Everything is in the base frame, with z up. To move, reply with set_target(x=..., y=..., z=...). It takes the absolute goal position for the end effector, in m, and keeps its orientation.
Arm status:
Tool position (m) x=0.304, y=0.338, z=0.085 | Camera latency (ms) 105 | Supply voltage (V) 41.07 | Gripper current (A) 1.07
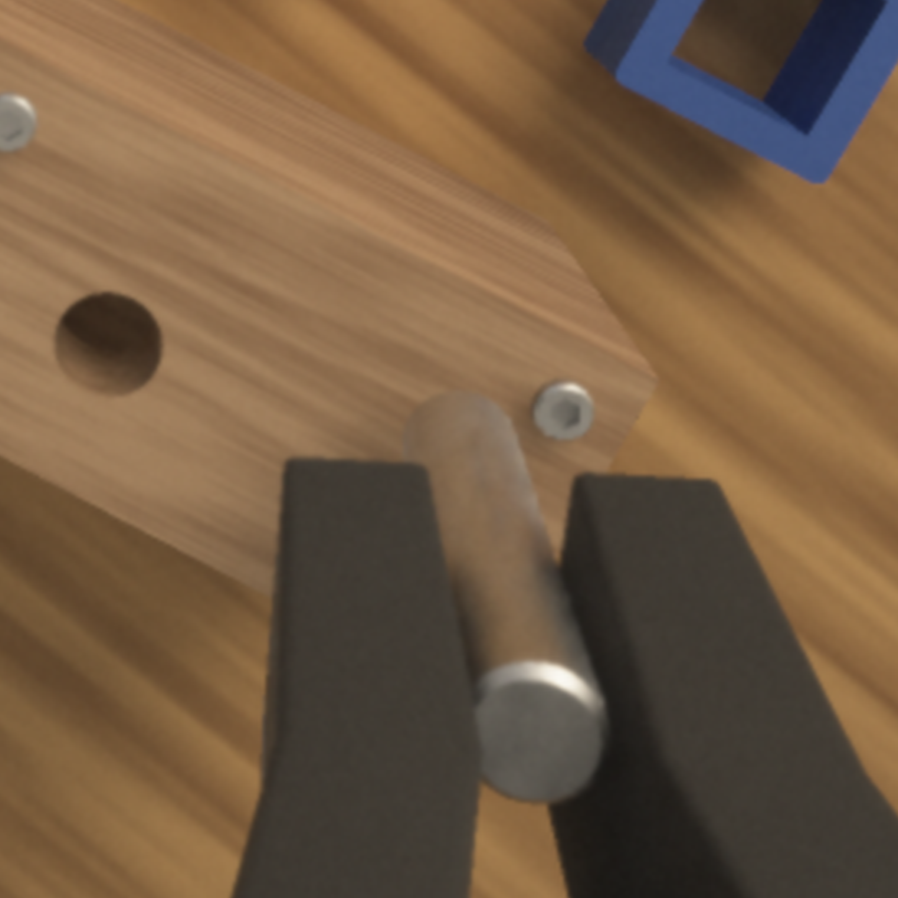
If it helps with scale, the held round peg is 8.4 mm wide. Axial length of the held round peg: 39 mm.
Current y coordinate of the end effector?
0.338 m
